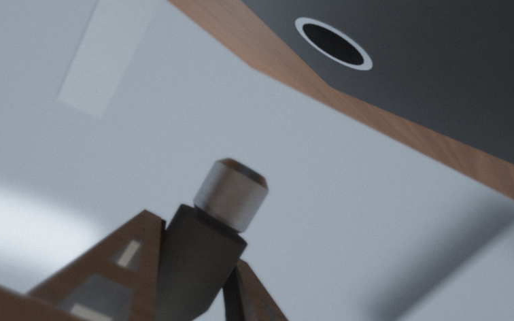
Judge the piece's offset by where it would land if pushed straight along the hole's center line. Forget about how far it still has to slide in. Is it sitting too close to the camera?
Yes

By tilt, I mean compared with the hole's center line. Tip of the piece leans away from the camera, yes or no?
Yes

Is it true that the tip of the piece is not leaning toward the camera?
Yes

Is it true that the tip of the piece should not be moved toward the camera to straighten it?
No

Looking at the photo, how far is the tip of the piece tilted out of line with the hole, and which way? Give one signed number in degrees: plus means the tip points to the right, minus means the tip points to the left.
-5.5°

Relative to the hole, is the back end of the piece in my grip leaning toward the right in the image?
Yes

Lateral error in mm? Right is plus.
0.7 mm

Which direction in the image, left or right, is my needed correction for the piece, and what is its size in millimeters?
Left, 0.7 mm
